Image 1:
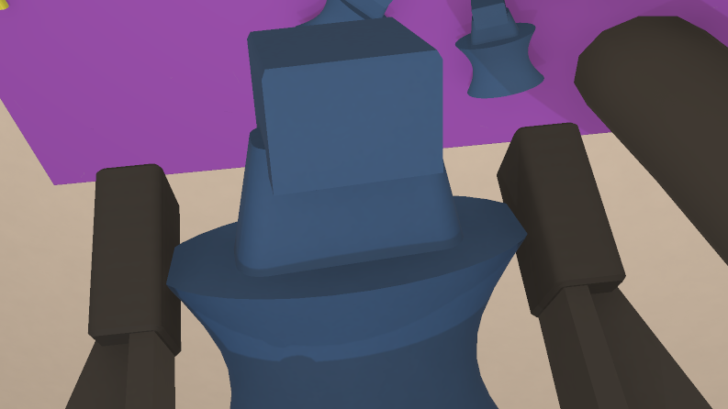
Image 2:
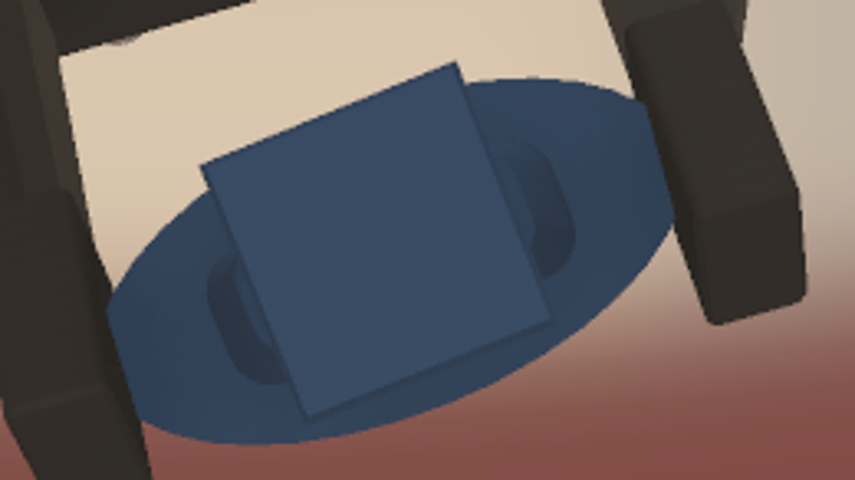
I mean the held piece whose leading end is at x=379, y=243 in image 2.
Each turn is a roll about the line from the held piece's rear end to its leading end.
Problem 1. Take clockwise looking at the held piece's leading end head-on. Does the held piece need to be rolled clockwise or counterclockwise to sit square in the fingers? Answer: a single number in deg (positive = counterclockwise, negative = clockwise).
-6
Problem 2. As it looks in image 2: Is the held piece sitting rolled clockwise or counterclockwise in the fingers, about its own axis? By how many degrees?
counterclockwise, 6°
